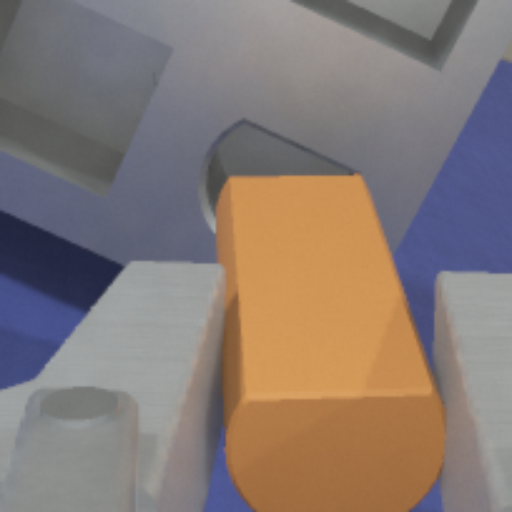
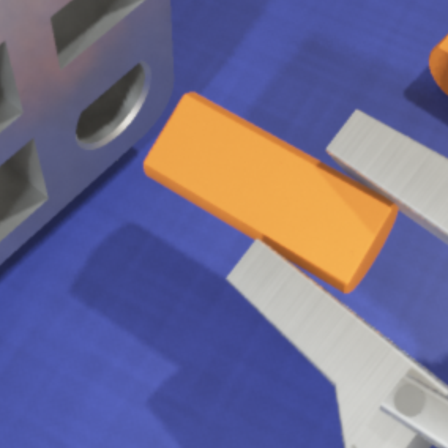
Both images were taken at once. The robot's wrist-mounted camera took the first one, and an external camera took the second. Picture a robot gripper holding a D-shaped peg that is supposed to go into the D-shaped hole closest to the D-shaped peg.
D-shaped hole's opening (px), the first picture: (280, 189)
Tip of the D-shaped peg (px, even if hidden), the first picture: (294, 215)
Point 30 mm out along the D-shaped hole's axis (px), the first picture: (264, 298)
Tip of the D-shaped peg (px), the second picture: (170, 133)
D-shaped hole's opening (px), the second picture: (114, 105)
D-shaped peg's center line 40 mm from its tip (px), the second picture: (362, 243)
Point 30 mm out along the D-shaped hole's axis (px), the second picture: (232, 196)
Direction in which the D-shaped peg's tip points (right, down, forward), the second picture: [-0.80, -0.46, 0.39]
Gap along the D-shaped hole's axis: 13.8 mm
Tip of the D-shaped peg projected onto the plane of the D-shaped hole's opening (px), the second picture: (117, 93)
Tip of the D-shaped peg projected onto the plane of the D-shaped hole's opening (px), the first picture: (298, 173)
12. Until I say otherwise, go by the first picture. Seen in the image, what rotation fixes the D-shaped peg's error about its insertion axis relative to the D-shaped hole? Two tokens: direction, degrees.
clockwise 24
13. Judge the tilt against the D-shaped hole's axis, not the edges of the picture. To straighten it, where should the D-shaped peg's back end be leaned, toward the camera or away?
It should be leaned toward the camera.
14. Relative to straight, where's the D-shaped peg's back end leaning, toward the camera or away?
It's leaning away from the camera.
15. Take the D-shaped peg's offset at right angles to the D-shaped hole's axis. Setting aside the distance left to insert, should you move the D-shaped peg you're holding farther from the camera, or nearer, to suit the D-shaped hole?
Farther
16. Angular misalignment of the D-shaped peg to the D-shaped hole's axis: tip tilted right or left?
Left
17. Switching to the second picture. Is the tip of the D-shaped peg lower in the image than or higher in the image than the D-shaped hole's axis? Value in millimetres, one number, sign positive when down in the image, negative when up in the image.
-2.3
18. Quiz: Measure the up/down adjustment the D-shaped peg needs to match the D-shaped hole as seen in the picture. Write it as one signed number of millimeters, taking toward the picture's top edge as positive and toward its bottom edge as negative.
-2.3 mm
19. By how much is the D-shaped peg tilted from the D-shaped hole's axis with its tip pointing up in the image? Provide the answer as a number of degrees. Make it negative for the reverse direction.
-7
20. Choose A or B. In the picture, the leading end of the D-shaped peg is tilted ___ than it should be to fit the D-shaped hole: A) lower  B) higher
A
